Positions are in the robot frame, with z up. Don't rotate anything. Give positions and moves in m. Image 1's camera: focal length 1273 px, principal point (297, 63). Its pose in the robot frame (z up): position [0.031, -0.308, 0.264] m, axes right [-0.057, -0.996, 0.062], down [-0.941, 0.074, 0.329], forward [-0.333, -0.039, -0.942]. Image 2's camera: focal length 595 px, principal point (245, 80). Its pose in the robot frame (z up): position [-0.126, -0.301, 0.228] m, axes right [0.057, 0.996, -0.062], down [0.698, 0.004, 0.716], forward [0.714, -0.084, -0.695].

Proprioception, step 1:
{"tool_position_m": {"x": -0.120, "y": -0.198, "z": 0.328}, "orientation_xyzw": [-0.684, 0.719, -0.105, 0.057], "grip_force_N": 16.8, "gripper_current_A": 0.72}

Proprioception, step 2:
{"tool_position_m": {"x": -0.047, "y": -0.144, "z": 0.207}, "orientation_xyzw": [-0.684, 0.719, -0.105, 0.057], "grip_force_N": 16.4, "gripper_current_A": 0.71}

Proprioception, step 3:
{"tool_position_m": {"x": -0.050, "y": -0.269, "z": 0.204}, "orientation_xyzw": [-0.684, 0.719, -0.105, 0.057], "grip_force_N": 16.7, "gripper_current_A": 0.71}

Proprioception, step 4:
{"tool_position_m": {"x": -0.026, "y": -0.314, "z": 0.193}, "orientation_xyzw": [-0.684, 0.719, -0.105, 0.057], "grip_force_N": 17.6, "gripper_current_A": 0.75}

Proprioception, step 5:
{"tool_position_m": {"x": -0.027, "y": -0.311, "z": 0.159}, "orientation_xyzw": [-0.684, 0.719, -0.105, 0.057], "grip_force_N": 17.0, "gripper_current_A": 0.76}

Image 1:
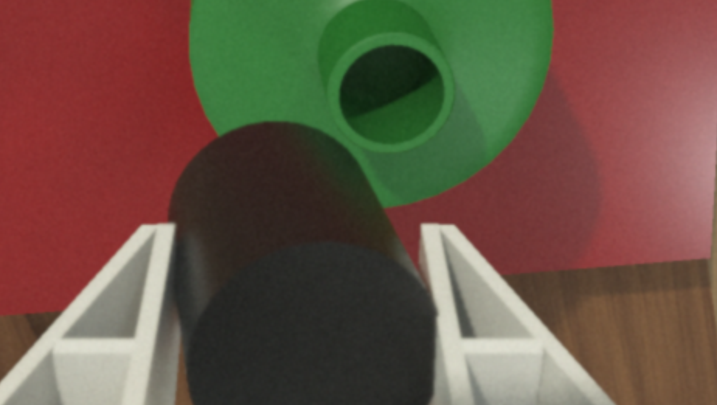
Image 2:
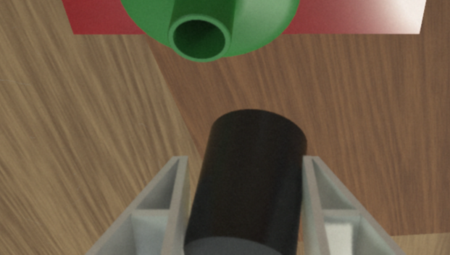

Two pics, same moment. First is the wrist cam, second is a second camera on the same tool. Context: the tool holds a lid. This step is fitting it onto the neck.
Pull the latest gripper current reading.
0.76 A
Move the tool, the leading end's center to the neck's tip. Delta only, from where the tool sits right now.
{"x": 0.000, "y": -0.016, "z": -0.032}
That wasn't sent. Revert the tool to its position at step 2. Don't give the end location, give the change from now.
{"x": -0.020, "y": 0.167, "z": 0.048}
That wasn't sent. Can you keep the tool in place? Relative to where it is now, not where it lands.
{"x": 0.000, "y": 0.000, "z": 0.000}
